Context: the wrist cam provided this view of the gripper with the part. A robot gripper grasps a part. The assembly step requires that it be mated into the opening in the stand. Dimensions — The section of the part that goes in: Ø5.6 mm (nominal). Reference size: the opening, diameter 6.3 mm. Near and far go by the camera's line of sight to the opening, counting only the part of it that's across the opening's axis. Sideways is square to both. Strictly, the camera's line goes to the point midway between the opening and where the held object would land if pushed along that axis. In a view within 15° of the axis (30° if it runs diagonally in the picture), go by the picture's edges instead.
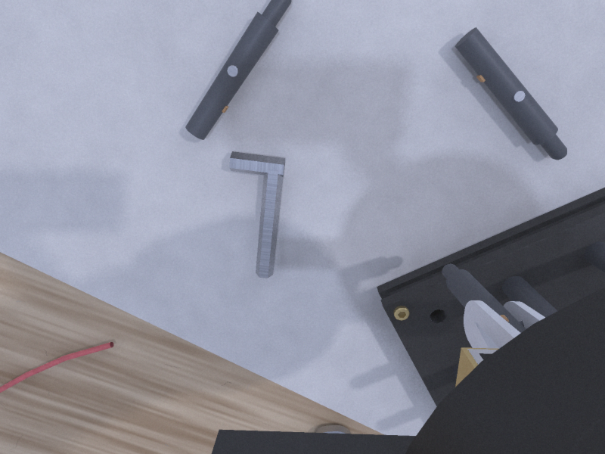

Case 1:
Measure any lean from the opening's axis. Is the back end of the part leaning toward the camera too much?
Yes
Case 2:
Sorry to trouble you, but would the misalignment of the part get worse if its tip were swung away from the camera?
Yes
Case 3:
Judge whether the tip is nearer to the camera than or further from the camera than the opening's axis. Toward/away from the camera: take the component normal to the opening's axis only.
nearer
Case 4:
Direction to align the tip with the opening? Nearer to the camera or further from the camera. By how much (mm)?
further, 20 mm
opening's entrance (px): (438, 316)
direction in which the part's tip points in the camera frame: [0.03, -0.27, 0.96]
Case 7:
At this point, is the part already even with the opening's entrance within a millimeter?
no
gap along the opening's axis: 4 mm
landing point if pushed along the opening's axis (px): (444, 264)
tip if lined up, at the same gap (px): (441, 322)
